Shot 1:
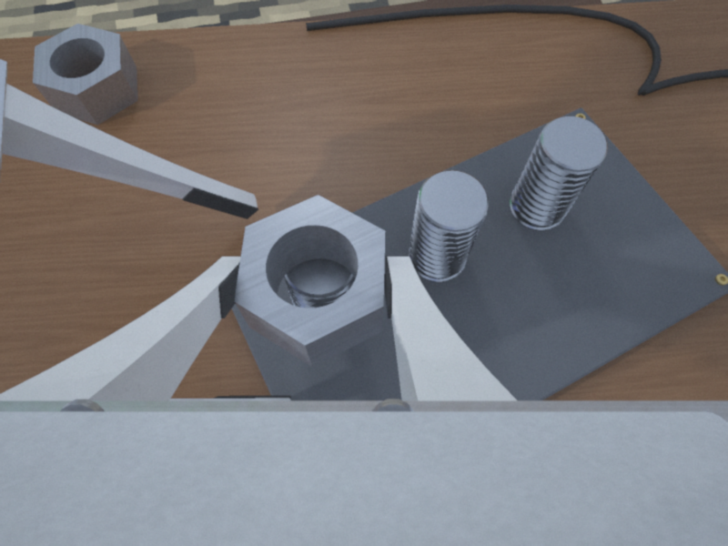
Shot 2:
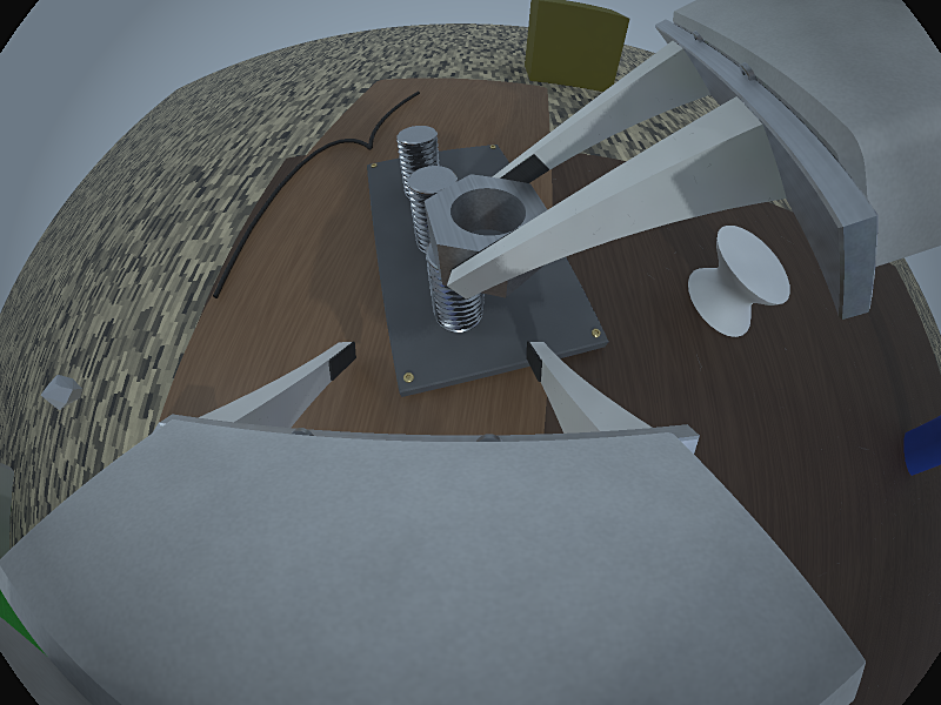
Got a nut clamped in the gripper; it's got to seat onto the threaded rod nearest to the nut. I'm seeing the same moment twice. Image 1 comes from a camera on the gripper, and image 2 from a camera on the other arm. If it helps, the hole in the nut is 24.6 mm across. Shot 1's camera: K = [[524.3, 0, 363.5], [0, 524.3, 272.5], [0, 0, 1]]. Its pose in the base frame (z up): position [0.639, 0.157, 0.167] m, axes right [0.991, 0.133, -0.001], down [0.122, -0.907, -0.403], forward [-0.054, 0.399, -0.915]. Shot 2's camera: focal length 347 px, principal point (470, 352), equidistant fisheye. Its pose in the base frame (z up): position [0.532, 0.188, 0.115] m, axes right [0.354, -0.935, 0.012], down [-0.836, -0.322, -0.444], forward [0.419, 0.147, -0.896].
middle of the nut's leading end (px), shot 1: (318, 295)
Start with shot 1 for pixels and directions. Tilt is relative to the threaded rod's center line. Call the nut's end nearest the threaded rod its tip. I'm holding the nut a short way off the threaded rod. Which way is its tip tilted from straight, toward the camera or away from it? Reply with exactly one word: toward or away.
toward
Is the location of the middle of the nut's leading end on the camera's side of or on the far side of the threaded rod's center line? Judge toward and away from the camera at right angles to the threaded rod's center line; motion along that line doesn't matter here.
camera's side
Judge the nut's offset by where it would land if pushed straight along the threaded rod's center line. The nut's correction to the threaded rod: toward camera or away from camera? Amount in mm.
Away from camera, 11.4 mm.
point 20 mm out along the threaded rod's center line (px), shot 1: (313, 231)
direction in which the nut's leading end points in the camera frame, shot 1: [0.00, 0.43, 0.90]
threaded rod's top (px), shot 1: (319, 261)
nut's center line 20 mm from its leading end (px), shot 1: (312, 265)
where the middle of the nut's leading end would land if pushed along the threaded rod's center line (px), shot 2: (486, 254)
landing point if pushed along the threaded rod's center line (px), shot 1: (318, 296)
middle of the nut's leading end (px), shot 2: (487, 251)
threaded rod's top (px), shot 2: (456, 249)
